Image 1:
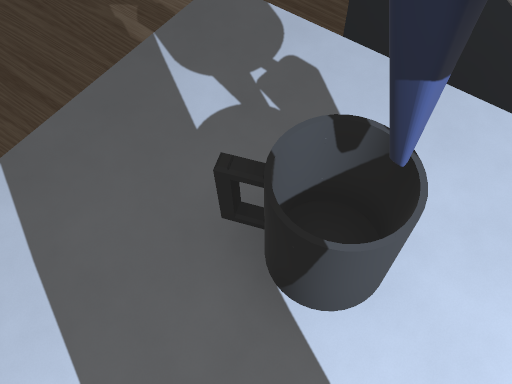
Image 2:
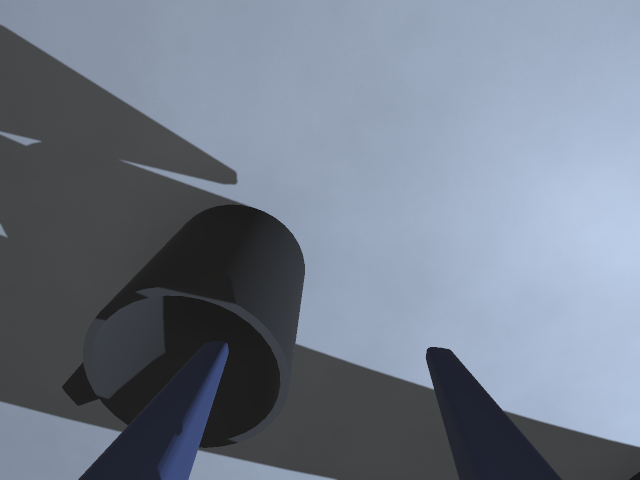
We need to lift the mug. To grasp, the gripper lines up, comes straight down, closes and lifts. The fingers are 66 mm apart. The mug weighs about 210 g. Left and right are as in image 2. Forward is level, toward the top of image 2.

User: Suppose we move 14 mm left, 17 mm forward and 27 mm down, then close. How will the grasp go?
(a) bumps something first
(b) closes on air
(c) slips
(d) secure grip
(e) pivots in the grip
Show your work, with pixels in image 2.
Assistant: Open fingertips: (204, 265) and (376, 269)
Their height above the table: 67 mm
Way in: a finger hits the mug at (187, 296).
Answer: a
